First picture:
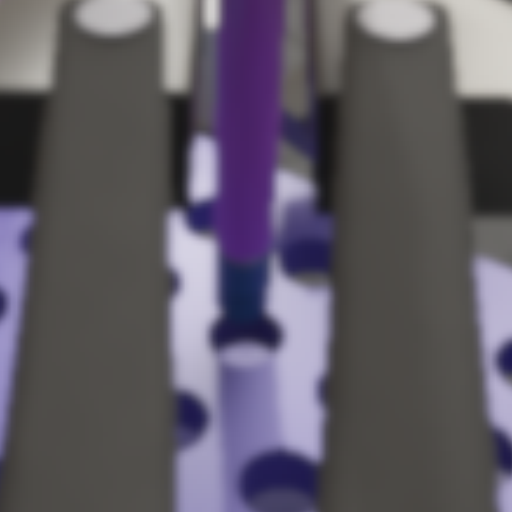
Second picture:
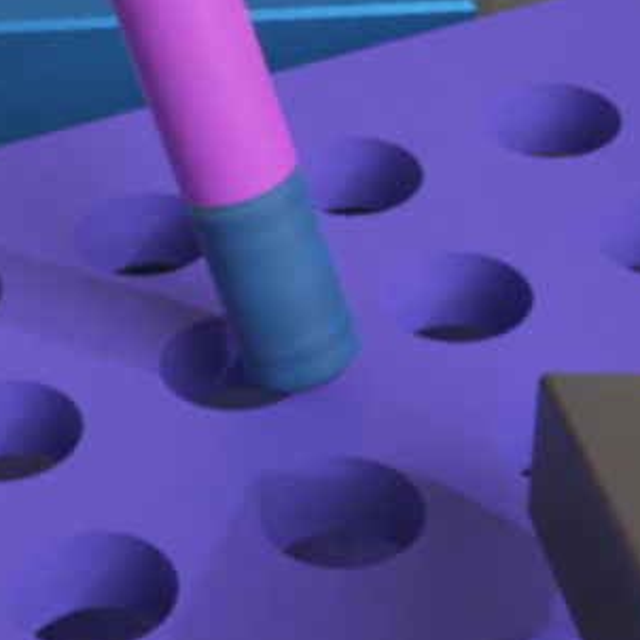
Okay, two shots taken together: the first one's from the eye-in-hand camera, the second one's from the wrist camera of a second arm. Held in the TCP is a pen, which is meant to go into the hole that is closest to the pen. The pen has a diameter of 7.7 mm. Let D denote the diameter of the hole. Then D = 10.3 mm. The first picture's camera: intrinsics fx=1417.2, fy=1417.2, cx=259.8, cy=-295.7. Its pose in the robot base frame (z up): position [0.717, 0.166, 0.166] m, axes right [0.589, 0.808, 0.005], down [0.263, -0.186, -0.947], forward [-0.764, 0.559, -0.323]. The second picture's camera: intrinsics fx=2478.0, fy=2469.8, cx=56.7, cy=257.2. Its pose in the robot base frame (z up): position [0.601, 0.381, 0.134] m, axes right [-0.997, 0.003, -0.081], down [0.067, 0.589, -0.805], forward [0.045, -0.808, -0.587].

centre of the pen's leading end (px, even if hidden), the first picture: [241, 299]
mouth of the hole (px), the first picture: [245, 335]
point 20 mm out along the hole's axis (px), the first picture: [246, 206]
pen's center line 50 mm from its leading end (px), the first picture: [250, 50]
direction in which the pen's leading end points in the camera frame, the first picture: [-0.03, 0.80, 0.59]
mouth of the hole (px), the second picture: [236, 361]
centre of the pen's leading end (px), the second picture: [307, 369]
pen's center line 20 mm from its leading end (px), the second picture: [213, 104]
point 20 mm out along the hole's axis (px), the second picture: [223, 110]
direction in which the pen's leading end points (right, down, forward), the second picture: [0.33, 0.84, 0.42]
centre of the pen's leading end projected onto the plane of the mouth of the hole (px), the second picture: [307, 381]
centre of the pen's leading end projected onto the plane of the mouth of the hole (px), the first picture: [241, 306]
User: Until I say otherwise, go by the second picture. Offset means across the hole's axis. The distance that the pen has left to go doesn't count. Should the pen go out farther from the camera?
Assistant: Yes
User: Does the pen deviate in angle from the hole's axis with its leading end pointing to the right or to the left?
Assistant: right
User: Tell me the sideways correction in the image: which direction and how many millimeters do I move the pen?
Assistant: Left, 4.7 mm
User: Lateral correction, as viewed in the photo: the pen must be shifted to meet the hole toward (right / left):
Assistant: Left
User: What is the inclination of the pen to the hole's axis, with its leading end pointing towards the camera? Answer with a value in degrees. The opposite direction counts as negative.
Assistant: +8.8
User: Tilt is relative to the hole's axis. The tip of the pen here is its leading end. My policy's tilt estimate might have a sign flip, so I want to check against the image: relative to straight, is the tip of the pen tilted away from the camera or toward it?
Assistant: The tip is tilted toward the camera.
